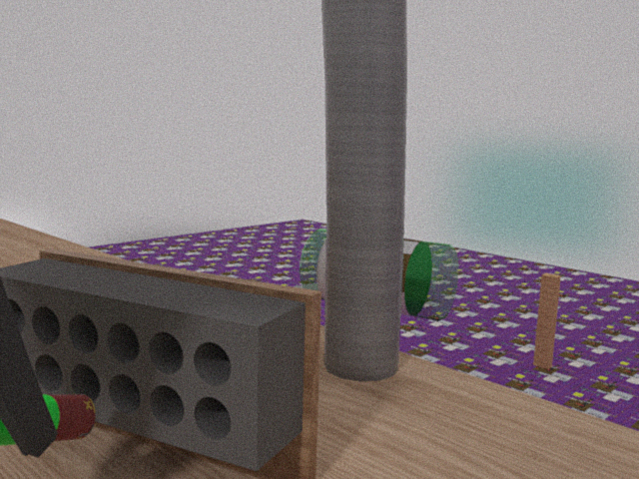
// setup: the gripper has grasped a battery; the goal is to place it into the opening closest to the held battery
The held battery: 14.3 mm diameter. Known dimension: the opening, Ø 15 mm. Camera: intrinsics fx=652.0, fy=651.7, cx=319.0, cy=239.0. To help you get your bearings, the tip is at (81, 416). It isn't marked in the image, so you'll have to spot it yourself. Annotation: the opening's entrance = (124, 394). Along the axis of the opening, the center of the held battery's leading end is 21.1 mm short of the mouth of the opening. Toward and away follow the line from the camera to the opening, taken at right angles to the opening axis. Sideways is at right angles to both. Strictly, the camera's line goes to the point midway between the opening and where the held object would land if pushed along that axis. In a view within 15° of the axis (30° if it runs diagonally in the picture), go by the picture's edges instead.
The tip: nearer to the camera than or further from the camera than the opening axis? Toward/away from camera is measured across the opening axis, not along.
nearer

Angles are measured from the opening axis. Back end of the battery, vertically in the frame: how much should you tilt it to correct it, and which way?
19.4°, down

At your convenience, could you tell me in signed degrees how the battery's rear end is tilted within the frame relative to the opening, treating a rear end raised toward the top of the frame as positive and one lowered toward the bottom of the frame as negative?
+19.4°
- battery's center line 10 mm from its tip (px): (55, 417)
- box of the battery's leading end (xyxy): [66, 394, 96, 438]
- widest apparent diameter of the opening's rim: 42 px
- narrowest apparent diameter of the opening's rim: 29 px
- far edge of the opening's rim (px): (111, 400)
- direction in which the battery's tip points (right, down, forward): [0.50, 0.19, 0.85]
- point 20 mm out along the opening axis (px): (81, 415)
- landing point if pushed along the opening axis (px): (126, 393)
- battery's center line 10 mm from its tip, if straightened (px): (56, 429)
